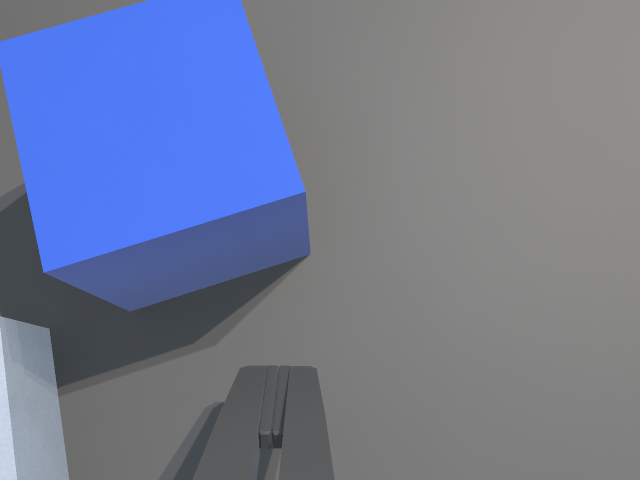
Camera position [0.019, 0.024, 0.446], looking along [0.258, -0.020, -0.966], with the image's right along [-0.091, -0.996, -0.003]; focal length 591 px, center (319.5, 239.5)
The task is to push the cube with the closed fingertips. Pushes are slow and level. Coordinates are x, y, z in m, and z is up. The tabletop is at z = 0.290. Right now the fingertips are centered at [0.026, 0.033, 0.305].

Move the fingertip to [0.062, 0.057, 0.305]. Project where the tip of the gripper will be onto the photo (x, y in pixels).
[173, 229]

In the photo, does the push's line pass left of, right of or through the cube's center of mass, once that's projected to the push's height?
Left of it

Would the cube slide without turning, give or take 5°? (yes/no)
no
